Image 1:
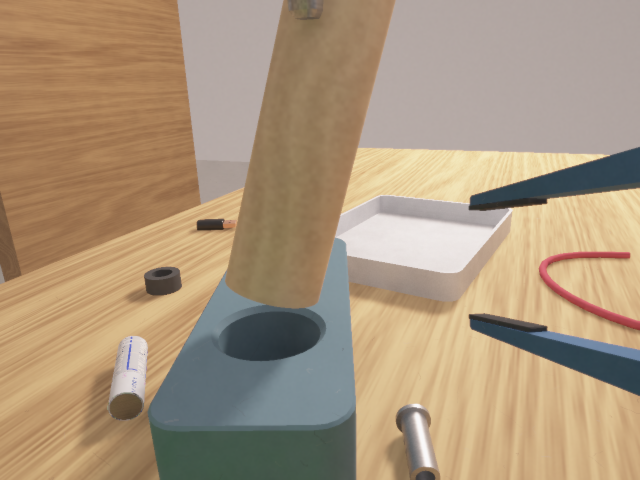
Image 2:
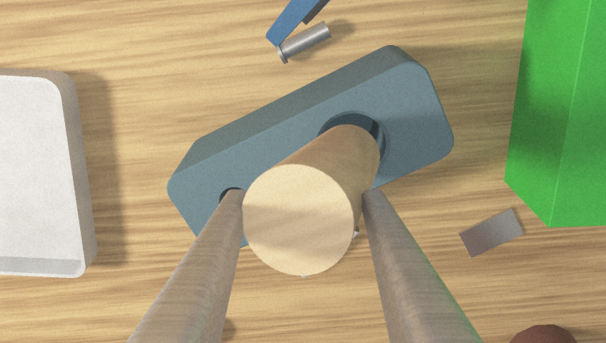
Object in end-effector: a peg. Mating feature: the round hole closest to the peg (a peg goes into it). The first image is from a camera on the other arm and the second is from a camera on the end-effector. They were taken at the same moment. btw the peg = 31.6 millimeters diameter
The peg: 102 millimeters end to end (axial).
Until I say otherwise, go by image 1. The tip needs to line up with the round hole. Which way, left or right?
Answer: left
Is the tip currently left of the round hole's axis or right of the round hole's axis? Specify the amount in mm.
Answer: right, 2.0 mm
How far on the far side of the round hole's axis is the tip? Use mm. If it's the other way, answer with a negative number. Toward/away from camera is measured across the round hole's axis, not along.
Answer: 3.6
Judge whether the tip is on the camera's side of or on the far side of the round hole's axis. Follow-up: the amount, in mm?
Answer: far side, 3.6 mm
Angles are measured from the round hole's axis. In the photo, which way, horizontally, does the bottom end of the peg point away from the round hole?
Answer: Left
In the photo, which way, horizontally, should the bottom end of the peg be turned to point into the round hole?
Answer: Right
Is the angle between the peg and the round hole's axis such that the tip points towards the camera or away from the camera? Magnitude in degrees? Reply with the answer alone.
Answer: towards, 4.2 degrees
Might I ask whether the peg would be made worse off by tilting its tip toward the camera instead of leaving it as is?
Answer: Yes
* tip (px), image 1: (272, 288)
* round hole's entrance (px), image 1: (269, 329)
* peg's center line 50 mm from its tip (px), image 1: (307, 138)
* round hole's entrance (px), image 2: (352, 147)
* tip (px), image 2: (346, 157)
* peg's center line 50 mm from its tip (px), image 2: (328, 179)
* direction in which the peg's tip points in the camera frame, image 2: [0.22, -0.20, 0.96]
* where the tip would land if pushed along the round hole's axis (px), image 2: (344, 147)
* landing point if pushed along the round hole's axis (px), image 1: (275, 323)
